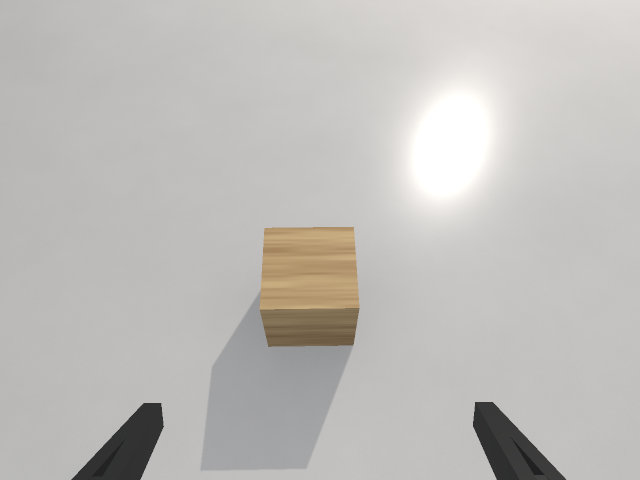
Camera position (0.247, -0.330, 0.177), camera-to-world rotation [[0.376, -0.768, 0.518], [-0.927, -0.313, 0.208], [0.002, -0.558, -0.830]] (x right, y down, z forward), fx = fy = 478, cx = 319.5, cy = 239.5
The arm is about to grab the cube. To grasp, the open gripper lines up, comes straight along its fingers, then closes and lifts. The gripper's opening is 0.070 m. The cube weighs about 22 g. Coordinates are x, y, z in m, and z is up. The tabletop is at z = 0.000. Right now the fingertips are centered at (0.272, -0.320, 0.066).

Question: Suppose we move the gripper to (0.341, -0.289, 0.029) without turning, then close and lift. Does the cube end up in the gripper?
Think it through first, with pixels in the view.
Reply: Open fingertips: (219, 232) and (405, 232)
Their height above the table: 0.029 m
Way in: clear.
The fingers overlap it by 0.010 m from their tips.
Width at the pads: 0.032 m
Once gripped, the pads press on it head-on.
Weight: about 22 g
Center of mass: (310, 288)
The pads can hold that.
Answer: Yes.

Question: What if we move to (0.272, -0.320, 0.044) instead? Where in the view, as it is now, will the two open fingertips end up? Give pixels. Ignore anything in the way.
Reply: (185, 436) and (451, 435)

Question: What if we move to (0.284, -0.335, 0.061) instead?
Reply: (252, 395) and (545, 395)
